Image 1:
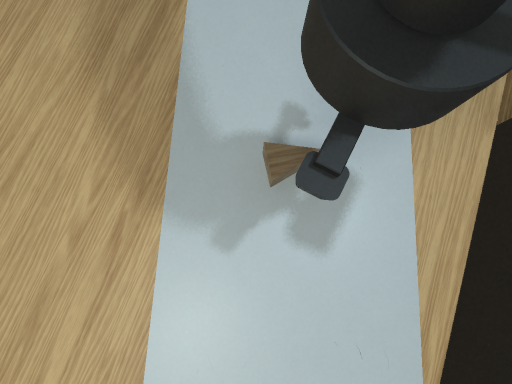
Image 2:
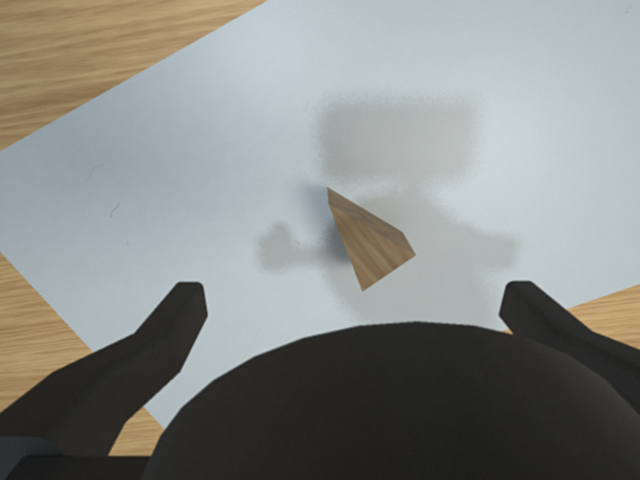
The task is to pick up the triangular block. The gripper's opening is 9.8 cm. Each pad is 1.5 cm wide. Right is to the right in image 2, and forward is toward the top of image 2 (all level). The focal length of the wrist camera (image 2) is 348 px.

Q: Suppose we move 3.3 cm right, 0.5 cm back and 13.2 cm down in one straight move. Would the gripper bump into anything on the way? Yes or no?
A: Yes

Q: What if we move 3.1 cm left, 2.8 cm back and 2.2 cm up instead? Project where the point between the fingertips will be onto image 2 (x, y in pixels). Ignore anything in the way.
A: [256, 416]

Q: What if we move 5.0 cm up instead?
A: [377, 439]

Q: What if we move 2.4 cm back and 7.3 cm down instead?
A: [340, 262]
